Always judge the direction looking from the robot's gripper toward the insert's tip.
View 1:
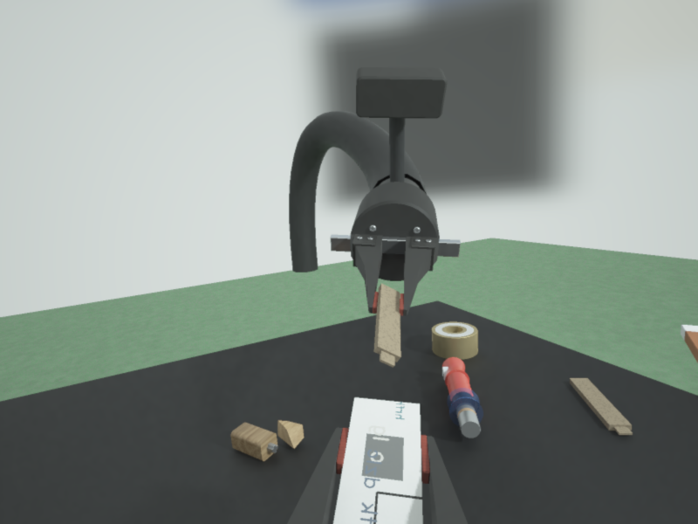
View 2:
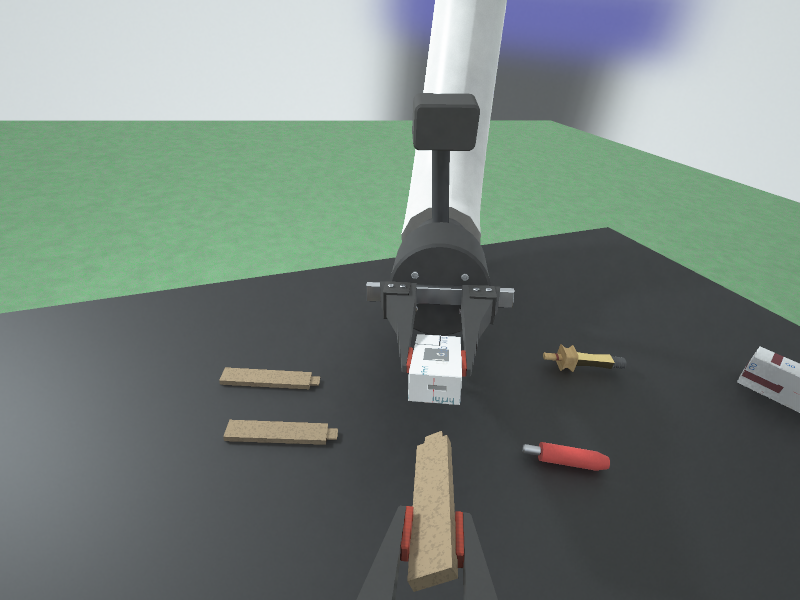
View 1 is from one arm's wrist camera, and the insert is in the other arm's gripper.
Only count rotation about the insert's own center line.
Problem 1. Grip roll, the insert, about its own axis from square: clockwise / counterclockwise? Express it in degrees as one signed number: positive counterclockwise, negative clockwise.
27
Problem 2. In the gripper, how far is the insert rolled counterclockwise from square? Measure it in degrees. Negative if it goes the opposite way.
27
